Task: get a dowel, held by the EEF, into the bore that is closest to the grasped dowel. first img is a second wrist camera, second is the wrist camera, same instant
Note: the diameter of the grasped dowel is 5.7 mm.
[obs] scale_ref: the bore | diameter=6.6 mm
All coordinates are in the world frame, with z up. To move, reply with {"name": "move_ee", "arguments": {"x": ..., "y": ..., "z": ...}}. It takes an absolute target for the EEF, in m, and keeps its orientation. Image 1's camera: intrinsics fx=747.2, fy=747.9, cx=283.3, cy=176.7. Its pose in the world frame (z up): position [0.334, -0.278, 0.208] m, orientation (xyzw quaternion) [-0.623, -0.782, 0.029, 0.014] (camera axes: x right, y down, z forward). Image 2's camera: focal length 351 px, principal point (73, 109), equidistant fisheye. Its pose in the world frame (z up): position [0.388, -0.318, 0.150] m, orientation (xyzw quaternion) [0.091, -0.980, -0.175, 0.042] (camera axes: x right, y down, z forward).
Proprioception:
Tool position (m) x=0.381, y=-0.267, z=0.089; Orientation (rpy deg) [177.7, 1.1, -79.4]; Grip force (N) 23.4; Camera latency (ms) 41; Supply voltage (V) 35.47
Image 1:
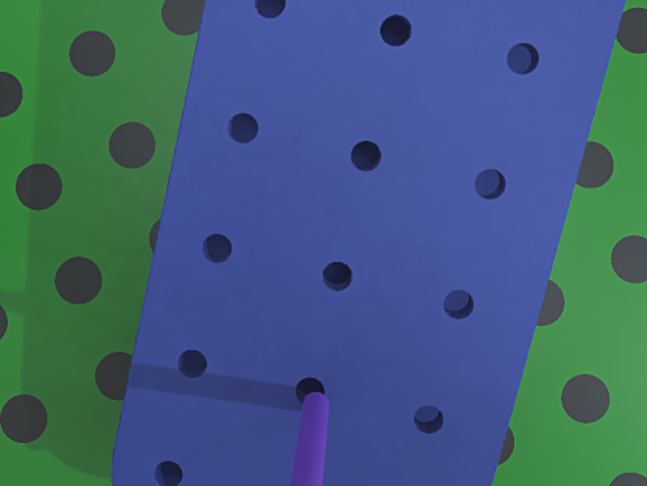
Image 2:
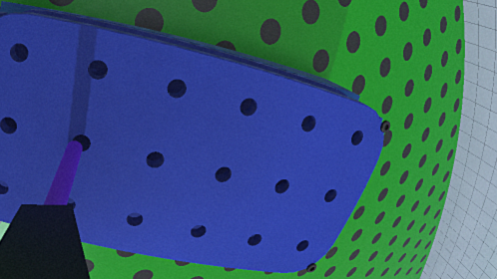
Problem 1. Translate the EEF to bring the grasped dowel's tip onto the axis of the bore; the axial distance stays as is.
{"name": "move_ee", "arguments": {"x": 0.379, "y": -0.269, "z": 0.089}}

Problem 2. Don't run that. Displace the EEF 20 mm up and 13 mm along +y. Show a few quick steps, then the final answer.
Now at x=0.381, y=-0.267, z=0.089
Move by x=0.000, y=0.013, z=0.020
x: 0.381 + 0.000 = 0.381
y: -0.267 + 0.013 = -0.254
z: 0.089 + 0.020 = 0.109
Answer: {"name": "move_ee", "arguments": {"x": 0.381, "y": -0.254, "z": 0.109}}
